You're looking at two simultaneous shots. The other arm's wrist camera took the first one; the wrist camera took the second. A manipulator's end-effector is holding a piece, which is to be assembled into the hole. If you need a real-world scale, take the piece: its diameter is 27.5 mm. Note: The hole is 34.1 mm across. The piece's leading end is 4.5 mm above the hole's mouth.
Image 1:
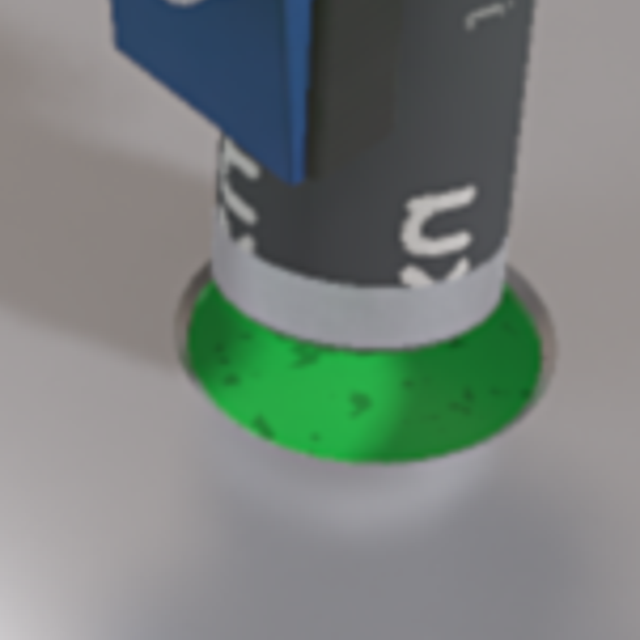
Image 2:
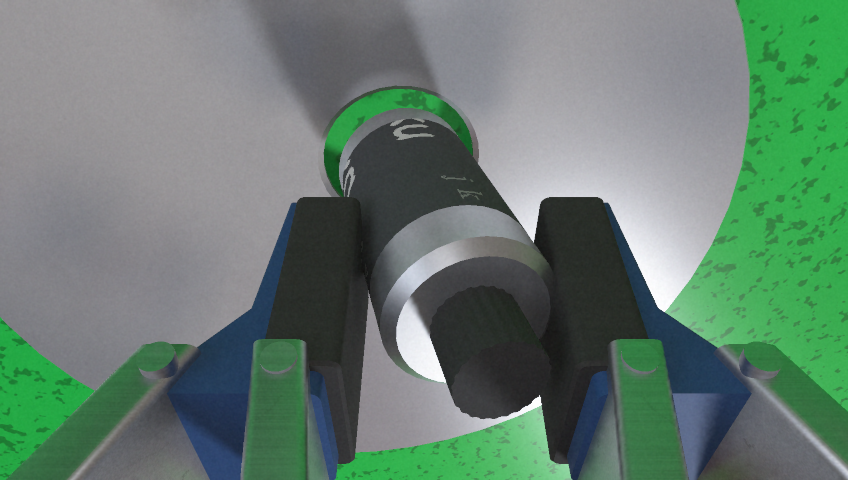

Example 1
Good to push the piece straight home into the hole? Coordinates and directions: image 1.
Not yet. Swing the piece's rear end 9° closer to the camera, pivoting on its leading end. Then guide it straight in.
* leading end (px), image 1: (355, 288)
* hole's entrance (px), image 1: (365, 334)
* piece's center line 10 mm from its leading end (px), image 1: (363, 196)
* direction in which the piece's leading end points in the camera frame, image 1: [-0.07, 0.89, 0.46]
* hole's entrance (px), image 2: (399, 161)
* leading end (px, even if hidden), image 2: (400, 164)
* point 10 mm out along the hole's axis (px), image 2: (403, 185)
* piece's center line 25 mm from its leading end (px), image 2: (427, 221)
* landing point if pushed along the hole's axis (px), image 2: (399, 154)
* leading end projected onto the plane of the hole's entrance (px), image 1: (352, 325)

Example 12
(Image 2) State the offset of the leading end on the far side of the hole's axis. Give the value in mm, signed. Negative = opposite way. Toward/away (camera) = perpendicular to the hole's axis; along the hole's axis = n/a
-2

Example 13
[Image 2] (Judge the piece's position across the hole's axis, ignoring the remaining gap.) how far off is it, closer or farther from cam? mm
closer, 2 mm
